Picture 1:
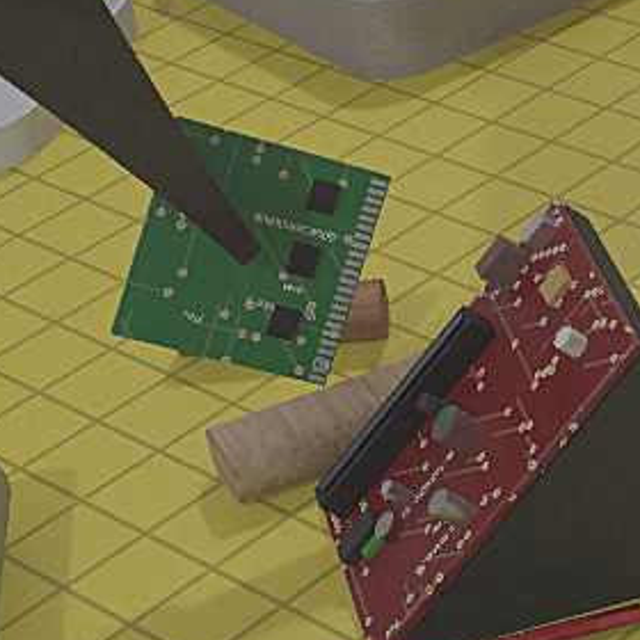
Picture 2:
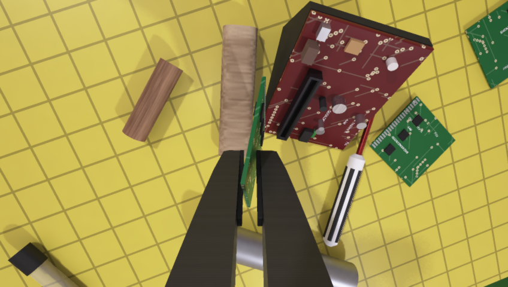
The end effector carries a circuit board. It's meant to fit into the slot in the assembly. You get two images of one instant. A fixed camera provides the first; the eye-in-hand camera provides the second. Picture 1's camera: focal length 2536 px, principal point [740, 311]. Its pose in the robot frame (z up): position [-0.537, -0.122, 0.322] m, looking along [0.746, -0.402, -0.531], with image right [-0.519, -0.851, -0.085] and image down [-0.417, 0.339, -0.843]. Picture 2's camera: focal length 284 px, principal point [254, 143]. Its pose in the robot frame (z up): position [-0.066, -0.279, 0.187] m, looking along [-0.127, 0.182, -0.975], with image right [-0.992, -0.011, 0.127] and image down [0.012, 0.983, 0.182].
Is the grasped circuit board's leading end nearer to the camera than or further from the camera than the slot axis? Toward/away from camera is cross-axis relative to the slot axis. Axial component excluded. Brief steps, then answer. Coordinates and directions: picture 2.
Picture 2: leading end at [264, 104], slot at [296, 112]
Picture 1: leading end at [357, 281], slot at [390, 406]
Let g be the gap along the axis, d the offset away from picture 2's camera, and s the offset to the right in picture 2
s ≈ -17.3 mm
In picture 2 it looks -4.7 mm out along the axis: 0.72 g + 0.69 d + 0.05 s = -4.7
In picture 1 it looks -19.9 mm across the axis (down is positive): 1.0 d + 0.03 s = -19.9
Solving: g = 13.2 mm, d = -19.4 mm
Answer: nearer

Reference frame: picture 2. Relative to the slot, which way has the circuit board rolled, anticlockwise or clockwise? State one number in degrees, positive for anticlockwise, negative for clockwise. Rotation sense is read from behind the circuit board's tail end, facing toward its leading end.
15

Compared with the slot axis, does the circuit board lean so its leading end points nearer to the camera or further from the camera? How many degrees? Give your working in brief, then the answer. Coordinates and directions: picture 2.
Leading end at [264, 104]
30 mm back along its center line: [253, 161]
If it were straight, that would be at [260, 154]
The difference has a component of 9.7 px further from the camera
At about 1.29 px/mm, that's 9.7 / 1.29 = 7.5 mm
Its tail end leans asin(7.5 / 30) = 14° that way, so its leading end points nearer to the camera
Answer: nearer, 14 deg

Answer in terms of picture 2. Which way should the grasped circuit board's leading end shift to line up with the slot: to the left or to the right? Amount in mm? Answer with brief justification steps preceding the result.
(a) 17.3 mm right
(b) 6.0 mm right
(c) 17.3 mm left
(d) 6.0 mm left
Leading end at [264, 104], slot at [296, 112]
Gap along the axis ≈ 13.0 mm
Pushed straight in, it lands at [265, 87]
Its miss has a component of 31.9 px to the left
Scale that way ≈ 1.84 px/mm
Offset = 31.9 / 1.84 = 17.3 mm
Answer: a

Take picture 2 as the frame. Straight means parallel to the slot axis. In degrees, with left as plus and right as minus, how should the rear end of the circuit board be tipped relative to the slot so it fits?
-7°
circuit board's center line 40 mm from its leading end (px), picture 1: [176, 233]
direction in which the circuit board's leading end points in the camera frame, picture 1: [0.87, 0.24, 0.43]
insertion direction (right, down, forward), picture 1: [0.71, 0.45, 0.54]
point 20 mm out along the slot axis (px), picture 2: [297, 140]
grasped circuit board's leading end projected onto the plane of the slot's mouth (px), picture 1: [405, 308]

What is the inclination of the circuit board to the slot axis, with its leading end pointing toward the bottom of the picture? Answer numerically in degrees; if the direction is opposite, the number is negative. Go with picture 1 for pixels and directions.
-14

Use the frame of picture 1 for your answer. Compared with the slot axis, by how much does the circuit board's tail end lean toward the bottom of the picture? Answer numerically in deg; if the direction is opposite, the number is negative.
14

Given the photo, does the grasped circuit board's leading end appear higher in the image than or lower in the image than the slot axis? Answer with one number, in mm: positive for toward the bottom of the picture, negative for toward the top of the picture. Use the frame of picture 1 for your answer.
-19.6

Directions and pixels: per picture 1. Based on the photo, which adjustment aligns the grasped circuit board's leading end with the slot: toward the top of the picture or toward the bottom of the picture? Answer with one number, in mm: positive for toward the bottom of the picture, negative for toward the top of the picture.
19.6
